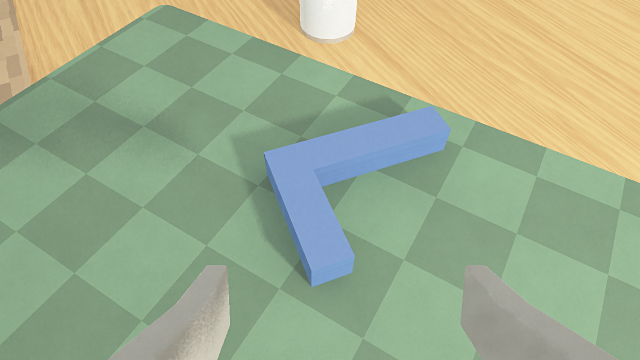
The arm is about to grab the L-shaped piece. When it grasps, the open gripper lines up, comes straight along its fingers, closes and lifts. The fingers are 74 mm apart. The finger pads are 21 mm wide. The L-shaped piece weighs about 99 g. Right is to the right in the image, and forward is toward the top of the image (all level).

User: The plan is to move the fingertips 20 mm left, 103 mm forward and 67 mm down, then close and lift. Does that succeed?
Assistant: No
